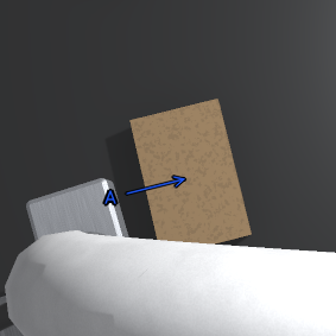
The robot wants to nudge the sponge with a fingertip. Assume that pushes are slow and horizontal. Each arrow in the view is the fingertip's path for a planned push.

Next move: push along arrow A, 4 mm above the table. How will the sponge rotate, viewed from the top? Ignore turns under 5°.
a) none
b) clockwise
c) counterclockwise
a

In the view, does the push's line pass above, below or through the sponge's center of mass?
Through it
